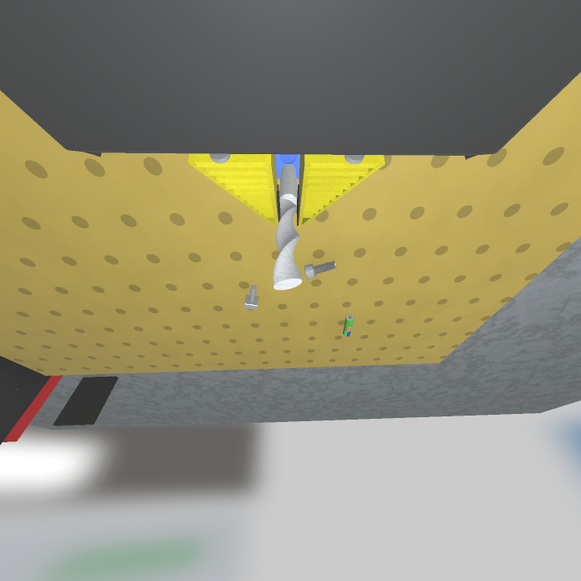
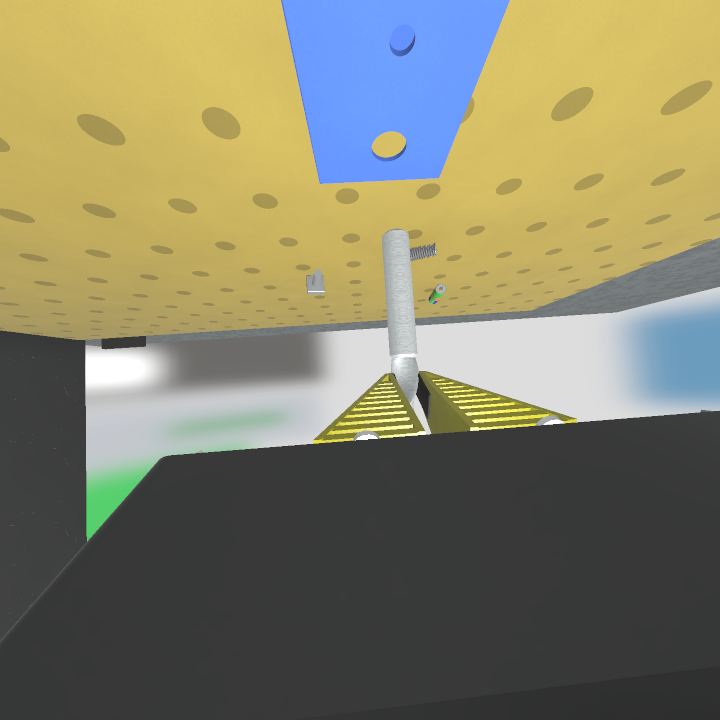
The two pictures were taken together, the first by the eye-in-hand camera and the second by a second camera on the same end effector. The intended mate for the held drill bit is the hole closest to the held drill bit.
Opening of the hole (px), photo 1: (288, 154)
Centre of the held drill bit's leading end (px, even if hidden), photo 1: (288, 171)
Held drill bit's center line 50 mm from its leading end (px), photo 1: (288, 207)
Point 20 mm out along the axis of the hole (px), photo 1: (288, 162)
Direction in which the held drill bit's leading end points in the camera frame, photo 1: [-0.02, -0.73, 0.68]
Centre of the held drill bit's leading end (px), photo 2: (394, 234)
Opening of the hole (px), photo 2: (389, 147)
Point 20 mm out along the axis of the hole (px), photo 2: (392, 197)
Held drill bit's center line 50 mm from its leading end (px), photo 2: (404, 365)
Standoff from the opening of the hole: 34 mm
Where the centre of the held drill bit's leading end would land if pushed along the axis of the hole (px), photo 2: (388, 150)
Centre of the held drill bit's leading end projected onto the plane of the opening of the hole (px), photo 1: (288, 156)
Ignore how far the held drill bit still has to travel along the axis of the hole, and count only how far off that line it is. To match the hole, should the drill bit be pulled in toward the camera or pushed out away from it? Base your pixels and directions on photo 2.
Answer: Pulled in
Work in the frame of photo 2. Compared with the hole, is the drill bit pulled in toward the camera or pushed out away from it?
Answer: Pushed out
